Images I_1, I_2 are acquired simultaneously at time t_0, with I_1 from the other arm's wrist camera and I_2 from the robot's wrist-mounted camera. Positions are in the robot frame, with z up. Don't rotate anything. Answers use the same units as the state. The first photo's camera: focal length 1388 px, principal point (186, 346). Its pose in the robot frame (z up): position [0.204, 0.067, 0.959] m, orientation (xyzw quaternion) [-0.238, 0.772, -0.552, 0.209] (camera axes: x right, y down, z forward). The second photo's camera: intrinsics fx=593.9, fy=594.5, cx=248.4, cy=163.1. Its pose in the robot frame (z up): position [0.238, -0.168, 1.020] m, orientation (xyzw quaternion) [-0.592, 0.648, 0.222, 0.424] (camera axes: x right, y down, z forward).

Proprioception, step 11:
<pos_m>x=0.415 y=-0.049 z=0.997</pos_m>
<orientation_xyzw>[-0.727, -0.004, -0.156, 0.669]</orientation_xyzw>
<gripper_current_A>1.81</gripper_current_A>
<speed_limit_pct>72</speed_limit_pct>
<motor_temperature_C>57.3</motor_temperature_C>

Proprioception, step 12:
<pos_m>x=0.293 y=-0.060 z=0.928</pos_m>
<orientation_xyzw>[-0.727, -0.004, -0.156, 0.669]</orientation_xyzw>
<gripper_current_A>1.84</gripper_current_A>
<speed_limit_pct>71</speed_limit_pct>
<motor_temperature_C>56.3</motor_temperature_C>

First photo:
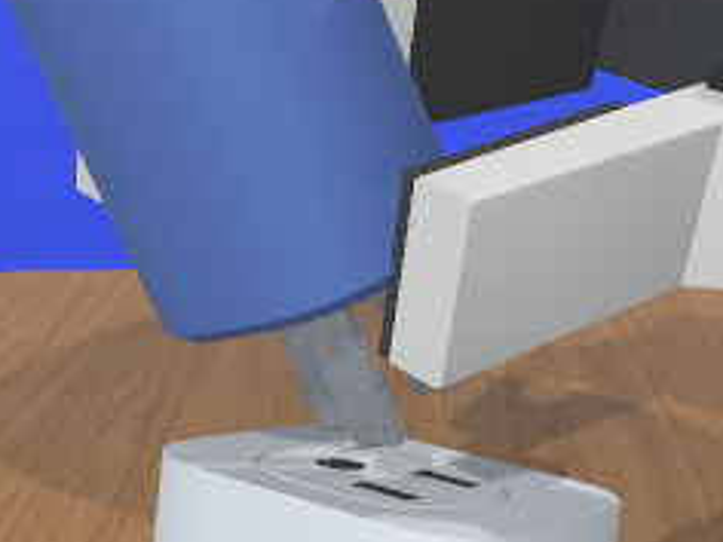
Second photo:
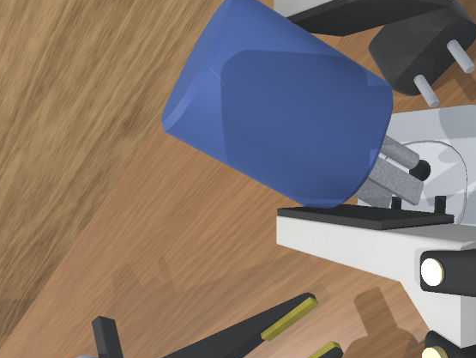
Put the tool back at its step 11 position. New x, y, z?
x=0.415 y=-0.049 z=0.997
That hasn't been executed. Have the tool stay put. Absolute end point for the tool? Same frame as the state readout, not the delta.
x=0.293 y=-0.060 z=0.928
